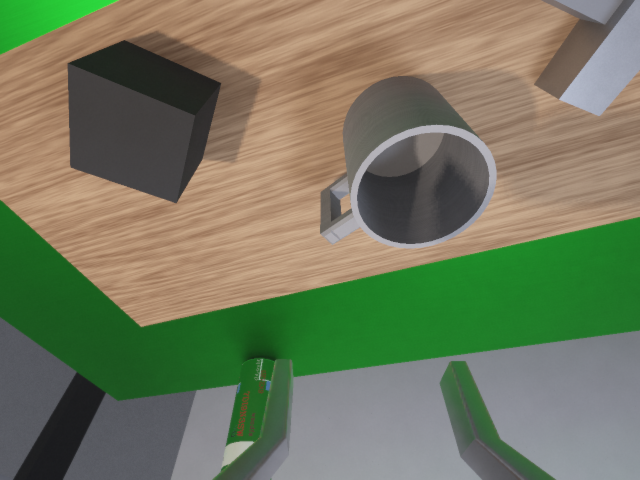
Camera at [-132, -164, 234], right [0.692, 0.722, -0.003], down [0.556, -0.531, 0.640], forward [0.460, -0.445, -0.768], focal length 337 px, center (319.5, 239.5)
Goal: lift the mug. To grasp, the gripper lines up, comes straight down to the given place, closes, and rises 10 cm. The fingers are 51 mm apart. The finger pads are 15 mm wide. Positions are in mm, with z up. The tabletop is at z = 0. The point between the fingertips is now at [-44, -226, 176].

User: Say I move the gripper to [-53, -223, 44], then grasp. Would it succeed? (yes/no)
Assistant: yes

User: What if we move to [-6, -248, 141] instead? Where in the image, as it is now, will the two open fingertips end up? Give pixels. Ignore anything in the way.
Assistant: [322, 350] and [424, 351]

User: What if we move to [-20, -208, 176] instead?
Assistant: [380, 379] and [527, 380]
